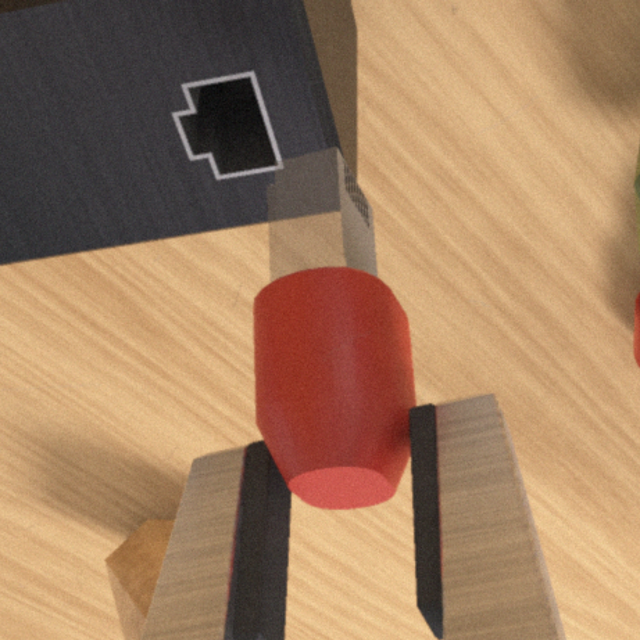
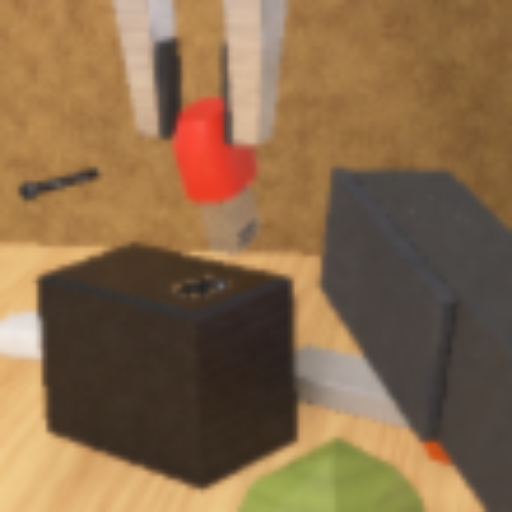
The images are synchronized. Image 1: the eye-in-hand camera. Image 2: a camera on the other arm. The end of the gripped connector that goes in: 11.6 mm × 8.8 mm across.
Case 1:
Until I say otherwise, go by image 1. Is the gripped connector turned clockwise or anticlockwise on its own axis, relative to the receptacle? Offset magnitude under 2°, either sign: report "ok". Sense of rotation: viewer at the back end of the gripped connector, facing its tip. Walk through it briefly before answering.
Across its tip, its midline runs from [285, 194] to [365, 174]
Matched to the receptacle, that would run from [284, 191] to [366, 177]
So it's rolled about 7° anticlockwise
Answer: Anticlockwise

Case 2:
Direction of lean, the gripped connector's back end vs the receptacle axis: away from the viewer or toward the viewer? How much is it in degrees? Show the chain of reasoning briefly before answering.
If it were straight, the gripped connector would be seen about 38° from end-on
It's seen about 55° from end-on
Its back end leans 55 - 38 = 17° away from the viewer, so its tip points toward the viewer
Answer: Away, 17°

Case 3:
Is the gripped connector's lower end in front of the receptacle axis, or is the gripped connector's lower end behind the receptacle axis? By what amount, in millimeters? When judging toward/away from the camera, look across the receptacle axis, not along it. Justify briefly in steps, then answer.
Image 1: tip at [325, 184], receptacle at [234, 127]
Image 2: tip at [237, 241], receptacle at [201, 287]
Let g be the gap along the axis, d the offset away from image 1's camera, and s the offset to the right in image 1
s ≈ 10.3 mm
In image 1 it looks 4.3 mm out along the axis: 0.58 g + 0.81 d - 0.05 s = 4.3
In image 2 it looks 10.2 mm out along the axis: 0.95 g - 0.16 d - 0.27 s = 10.2
Solving: g = 13.1 mm, d = -3.4 mm
Answer: In front, 3.4 mm

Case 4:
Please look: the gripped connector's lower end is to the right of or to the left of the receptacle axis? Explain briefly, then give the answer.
Tip at [325, 184], receptacle at [234, 127]
Gap along the axis ≈ 13.1 mm
Pushed straight in, it lands at [327, 111]
Its miss has a component of 91.5 px to the right
Scale that way ≈ 8.92 px/mm
Offset = 91.5 / 8.92 = 10.3 mm
Answer: Right

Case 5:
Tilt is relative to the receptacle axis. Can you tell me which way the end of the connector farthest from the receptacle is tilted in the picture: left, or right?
Right

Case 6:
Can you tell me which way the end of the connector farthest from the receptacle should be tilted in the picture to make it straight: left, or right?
Left
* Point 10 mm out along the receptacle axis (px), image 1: [227, 183]
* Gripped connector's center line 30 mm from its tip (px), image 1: [340, 452]
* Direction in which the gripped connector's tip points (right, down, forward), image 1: [-0.06, -0.91, 0.41]
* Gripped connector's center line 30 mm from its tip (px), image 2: [207, 124]
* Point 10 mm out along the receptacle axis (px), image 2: [200, 246]
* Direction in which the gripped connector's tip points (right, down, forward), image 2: [0.31, 0.86, 0.40]
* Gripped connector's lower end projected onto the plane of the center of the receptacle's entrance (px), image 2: [238, 296]
